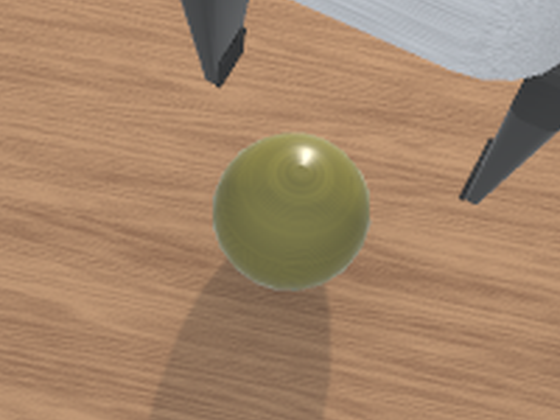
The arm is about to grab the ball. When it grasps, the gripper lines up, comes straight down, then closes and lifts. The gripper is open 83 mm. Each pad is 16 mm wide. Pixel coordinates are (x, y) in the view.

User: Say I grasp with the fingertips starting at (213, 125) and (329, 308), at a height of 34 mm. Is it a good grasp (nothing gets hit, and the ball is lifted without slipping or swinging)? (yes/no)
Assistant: yes
